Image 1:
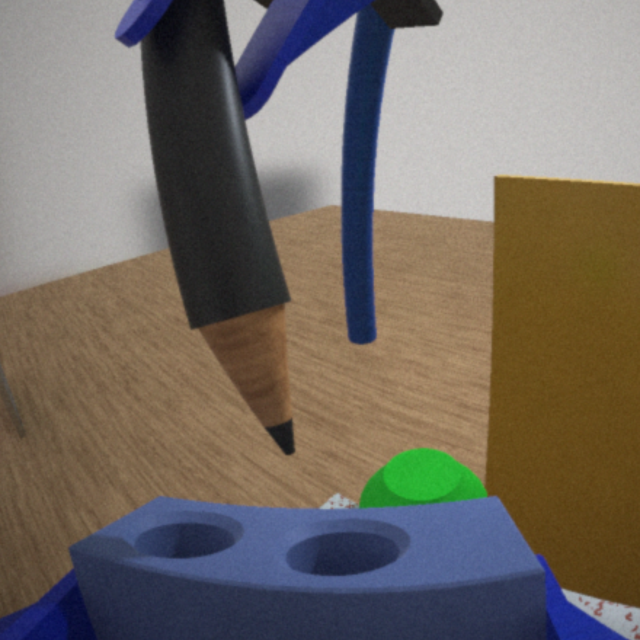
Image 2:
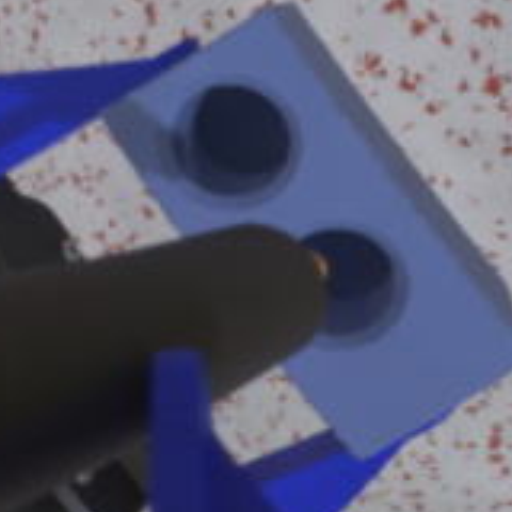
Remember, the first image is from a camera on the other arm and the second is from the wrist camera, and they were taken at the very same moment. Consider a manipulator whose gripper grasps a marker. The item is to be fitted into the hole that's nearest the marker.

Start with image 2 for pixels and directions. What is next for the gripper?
Swing the marker's rear end 15.6° right and 3.4° away from the camera, pivoting on its leading end. Move the marker 2.6 mm right and 8.3 mm away from the camera. Then slide it straight in.
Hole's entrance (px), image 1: [340, 543]
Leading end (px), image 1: [290, 453]
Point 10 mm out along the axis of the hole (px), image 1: [333, 491]
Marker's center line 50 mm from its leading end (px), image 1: [205, 175]
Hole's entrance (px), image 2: [334, 286]
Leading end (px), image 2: [322, 262]
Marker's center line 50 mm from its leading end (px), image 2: [153, 334]
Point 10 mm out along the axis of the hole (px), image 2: [331, 305]
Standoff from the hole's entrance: 15.6 mm
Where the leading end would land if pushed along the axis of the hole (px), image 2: [328, 236]
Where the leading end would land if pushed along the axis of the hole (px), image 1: [301, 533]
